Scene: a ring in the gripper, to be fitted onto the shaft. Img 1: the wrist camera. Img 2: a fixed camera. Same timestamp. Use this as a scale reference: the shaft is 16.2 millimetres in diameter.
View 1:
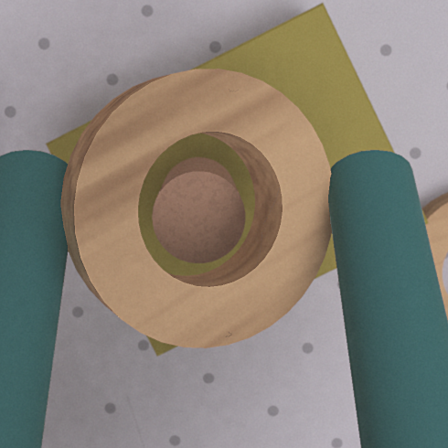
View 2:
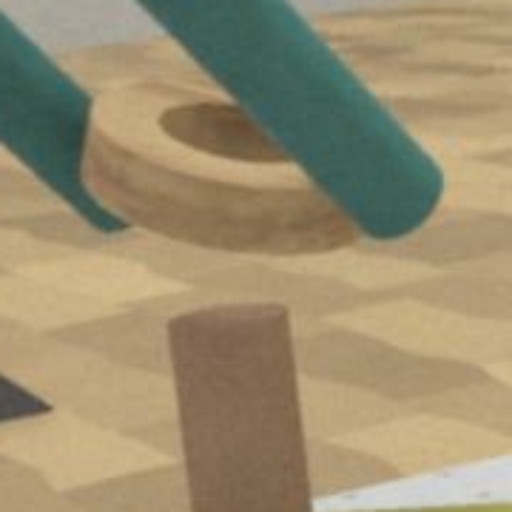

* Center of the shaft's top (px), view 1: [198, 217]
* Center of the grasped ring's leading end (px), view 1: [189, 204]
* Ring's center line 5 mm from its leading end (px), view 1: [201, 206]
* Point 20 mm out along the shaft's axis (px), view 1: [198, 237]
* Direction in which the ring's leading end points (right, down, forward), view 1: [-0.36, -0.05, 0.93]
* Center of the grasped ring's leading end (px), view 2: [228, 196]
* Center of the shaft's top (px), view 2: [227, 316]
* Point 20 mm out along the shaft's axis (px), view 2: [209, 171]
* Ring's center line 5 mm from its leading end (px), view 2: [235, 162]
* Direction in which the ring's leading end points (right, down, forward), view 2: [-0.24, 0.92, 0.31]
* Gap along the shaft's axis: 16 mm
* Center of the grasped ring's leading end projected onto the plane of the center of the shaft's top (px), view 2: [242, 308]
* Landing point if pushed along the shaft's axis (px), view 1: [190, 192]

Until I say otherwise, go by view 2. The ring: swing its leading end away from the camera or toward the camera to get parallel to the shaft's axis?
Toward

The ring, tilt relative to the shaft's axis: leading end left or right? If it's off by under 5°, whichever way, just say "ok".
Left

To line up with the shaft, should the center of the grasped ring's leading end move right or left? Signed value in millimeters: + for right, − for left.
-2

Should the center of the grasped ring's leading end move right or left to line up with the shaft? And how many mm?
Left, 2 mm

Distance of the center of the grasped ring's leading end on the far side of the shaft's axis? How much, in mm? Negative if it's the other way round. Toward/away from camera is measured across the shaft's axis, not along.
4

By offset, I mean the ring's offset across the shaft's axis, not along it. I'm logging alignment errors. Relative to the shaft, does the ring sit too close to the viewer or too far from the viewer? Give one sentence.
It sits too far from the viewer.

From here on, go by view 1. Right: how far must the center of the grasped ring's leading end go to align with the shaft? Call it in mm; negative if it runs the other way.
1

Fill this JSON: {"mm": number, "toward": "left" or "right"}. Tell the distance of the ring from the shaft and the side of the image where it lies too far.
{"mm": 1, "toward": "left"}
